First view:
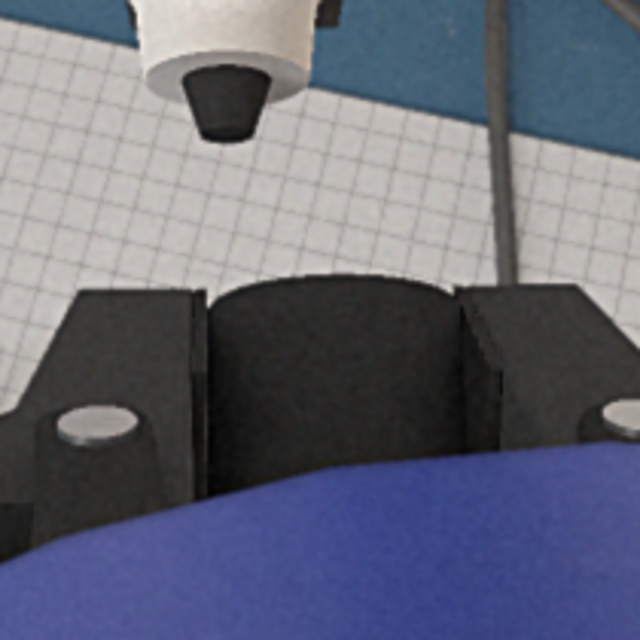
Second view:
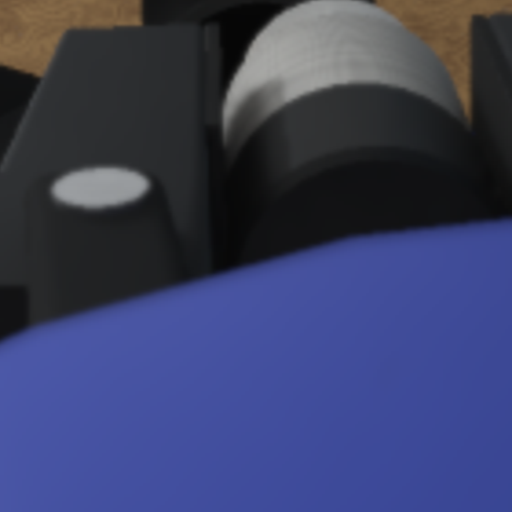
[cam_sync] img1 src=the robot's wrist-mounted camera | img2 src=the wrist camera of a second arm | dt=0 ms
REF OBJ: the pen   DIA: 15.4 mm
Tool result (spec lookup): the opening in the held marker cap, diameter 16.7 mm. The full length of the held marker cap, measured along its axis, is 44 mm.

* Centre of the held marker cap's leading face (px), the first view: (332, 306)
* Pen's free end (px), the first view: (227, 135)
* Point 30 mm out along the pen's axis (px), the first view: (230, 500)
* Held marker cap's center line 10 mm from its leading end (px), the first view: (336, 435)
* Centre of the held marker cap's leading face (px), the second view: (258, 95)
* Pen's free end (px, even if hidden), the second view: (329, 65)
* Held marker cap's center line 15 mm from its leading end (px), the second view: (247, 39)
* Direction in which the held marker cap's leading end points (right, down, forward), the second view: [0.05, 0.27, -0.96]
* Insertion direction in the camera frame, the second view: [0.01, 0.27, -0.96]
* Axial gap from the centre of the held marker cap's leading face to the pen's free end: 0.0158 m
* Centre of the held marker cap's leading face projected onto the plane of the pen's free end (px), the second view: (264, 167)
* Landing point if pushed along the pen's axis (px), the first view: (327, 114)

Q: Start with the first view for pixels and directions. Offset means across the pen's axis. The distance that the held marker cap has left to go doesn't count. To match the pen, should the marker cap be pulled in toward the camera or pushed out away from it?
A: Pushed out

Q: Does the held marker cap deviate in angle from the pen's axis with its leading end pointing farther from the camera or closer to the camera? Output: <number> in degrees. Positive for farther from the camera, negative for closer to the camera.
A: 2

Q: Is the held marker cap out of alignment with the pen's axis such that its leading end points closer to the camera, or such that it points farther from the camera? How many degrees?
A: 2° farther

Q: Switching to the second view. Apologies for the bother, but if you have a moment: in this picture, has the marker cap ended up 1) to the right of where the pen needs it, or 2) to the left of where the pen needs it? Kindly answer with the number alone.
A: 2

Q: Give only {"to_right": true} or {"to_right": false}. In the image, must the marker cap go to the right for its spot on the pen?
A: {"to_right": true}
